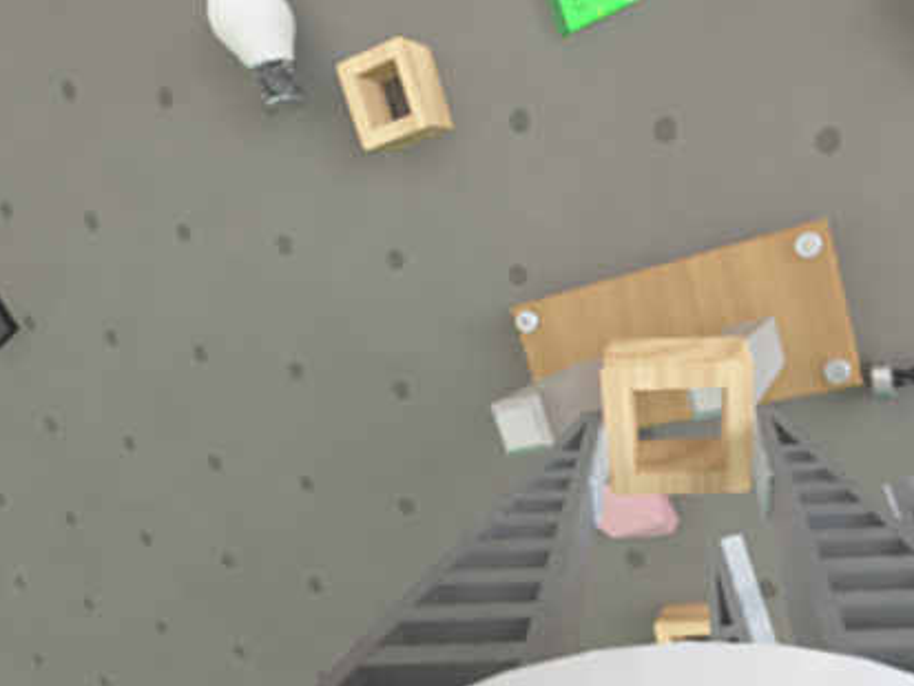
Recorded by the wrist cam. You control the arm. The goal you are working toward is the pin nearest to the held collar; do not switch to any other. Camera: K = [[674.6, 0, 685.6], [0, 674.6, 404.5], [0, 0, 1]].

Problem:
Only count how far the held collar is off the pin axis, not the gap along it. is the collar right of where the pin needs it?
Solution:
no

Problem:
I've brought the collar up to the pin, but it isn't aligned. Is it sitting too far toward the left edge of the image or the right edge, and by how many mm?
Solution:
The left edge, 1.9 mm

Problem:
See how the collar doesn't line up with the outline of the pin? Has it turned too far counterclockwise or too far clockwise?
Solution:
clockwise

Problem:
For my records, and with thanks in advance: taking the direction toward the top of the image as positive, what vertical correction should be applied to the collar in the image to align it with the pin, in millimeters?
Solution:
-1.9 mm

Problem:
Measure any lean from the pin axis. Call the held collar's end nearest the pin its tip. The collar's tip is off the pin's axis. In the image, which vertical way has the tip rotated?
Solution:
Up

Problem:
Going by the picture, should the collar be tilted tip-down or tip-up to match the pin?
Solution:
tip-down

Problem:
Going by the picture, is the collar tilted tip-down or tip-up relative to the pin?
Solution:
tip-up

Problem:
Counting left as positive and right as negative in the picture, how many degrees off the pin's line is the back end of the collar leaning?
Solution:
-17°
